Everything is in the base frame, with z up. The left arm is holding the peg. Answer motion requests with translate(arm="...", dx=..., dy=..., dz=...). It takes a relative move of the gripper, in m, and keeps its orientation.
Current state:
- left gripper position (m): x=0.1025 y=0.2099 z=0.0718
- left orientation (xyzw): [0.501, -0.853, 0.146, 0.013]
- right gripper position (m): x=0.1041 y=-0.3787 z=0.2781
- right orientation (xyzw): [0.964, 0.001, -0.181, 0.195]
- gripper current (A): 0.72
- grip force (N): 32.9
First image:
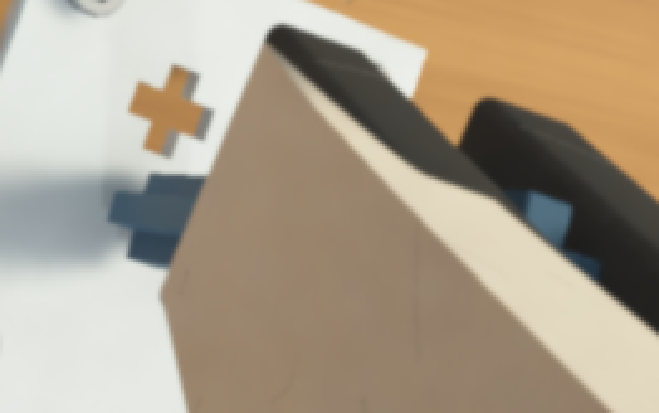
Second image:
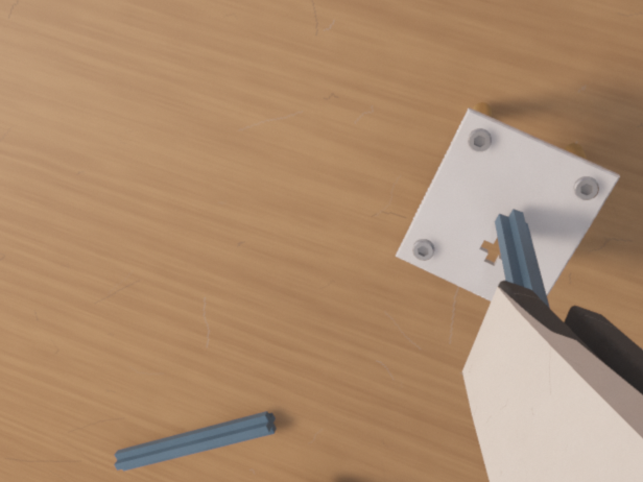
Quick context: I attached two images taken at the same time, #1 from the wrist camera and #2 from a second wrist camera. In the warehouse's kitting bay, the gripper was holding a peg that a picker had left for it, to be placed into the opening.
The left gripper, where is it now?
x=0.1025 y=0.2099 z=0.0718
